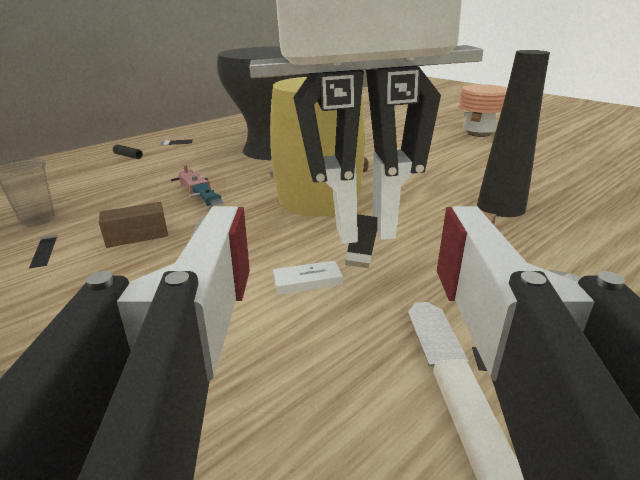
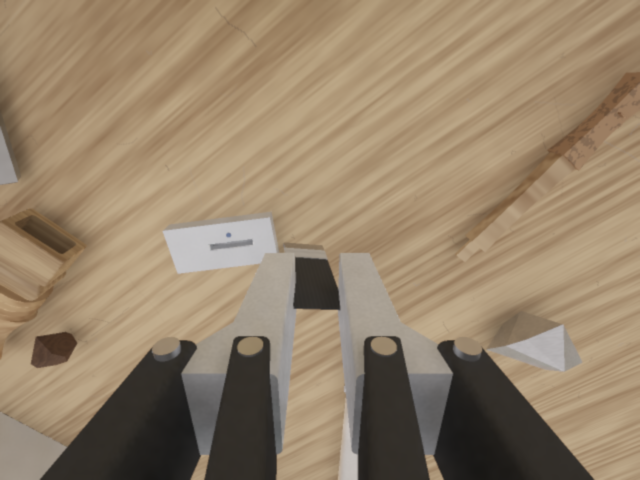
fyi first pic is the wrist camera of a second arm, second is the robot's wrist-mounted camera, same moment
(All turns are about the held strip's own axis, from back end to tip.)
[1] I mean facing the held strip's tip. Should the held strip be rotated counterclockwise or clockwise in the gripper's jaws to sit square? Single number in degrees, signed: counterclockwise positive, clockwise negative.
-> -10

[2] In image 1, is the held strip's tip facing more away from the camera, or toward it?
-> away

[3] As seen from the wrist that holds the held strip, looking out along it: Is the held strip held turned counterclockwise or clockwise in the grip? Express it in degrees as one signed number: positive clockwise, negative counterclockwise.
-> 10

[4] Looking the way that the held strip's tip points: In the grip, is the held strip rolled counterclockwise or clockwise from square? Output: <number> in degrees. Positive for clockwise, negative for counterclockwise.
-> 10
